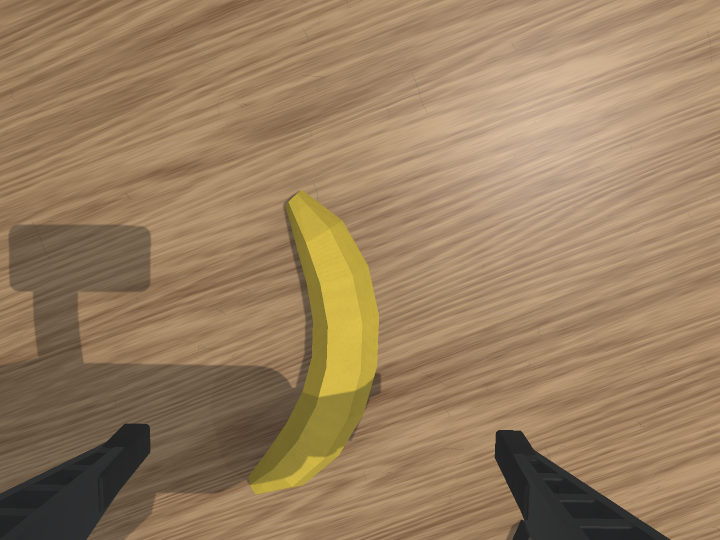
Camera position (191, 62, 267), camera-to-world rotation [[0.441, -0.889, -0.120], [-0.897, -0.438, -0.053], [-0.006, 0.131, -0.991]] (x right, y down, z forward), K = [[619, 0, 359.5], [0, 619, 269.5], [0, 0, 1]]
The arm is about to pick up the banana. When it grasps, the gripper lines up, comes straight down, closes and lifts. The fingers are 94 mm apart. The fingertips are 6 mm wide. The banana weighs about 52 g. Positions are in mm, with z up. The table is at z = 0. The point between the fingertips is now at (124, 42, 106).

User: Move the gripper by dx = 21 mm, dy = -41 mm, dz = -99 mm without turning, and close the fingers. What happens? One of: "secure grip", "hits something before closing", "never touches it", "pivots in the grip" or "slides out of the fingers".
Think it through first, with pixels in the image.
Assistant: Open fingertips: (335, 345) and (552, 349)
Their height above the table: 7 mm
Way in: a finger hits the banana at (327, 365).
Answer: hits something before closing

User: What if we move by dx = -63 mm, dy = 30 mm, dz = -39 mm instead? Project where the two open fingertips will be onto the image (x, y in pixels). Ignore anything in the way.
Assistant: (39, 511) and (310, 516)

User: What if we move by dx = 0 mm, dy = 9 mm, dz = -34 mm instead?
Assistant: (160, 384) and (447, 389)

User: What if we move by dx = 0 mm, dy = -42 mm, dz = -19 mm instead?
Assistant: (297, 471) and (603, 477)

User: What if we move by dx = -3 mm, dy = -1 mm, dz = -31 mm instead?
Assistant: (184, 409) and (474, 414)
